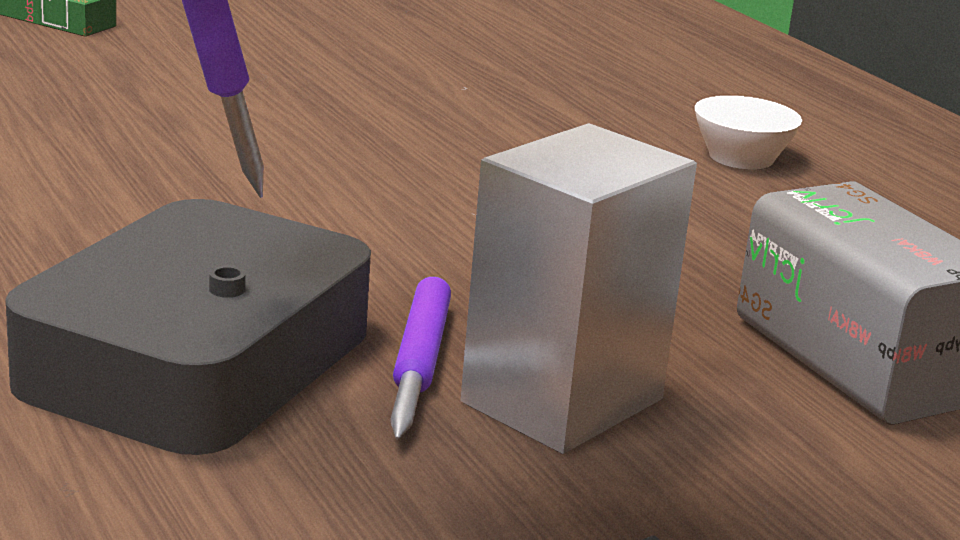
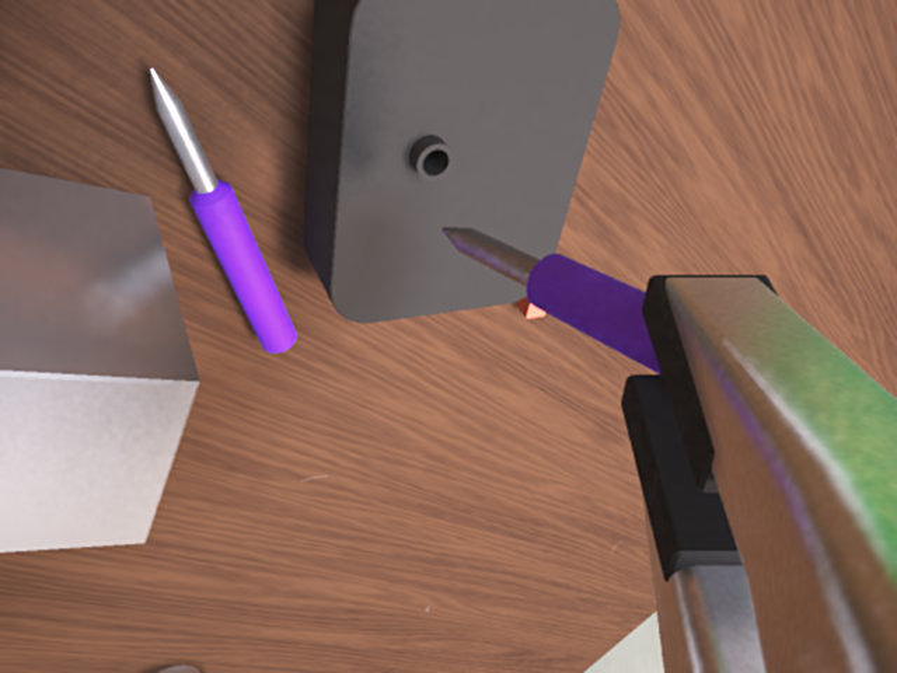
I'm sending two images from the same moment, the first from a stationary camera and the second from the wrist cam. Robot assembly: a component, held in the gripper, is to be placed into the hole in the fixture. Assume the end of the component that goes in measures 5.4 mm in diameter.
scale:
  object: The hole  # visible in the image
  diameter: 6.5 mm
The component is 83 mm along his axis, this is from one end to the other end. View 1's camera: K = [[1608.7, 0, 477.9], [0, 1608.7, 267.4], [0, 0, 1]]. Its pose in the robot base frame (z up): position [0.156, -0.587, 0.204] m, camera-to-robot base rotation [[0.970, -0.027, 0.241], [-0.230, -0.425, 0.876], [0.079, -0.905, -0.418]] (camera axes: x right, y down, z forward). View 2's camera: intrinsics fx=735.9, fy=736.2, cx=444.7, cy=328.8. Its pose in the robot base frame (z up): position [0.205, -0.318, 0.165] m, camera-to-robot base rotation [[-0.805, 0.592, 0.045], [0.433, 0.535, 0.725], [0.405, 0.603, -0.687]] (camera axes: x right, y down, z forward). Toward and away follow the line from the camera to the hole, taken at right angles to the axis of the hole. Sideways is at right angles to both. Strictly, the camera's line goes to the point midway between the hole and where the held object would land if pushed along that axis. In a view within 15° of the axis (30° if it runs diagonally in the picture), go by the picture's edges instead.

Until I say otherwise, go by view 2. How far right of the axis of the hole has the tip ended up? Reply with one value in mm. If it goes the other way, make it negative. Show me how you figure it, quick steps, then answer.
Tip at (443,229), hole at (435,162)
Gap along the axis ≈ 20.9 mm
Pushed straight in, it lands at (405,181)
Its miss has a component of 35.0 px left
Scale that way ≈ 4.52 px/mm
Offset = 35.0 / 4.52 = 7.7 mm
Answer: -7.7

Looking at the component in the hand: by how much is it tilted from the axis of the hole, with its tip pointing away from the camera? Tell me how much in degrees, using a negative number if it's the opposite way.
+2

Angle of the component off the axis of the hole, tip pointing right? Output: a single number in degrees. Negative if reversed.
-16
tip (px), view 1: (261,196)
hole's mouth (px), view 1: (227,272)
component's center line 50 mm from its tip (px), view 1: (207,10)
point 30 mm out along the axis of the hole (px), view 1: (229,161)
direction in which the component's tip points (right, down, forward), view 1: [0.18, 0.84, 0.52]
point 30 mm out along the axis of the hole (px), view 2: (496,231)
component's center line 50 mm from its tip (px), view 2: (631,322)
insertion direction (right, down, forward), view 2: [-0.41, -0.60, 0.69]
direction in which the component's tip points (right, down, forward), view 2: [-0.58, -0.38, 0.72]
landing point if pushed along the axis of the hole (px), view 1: (259,273)
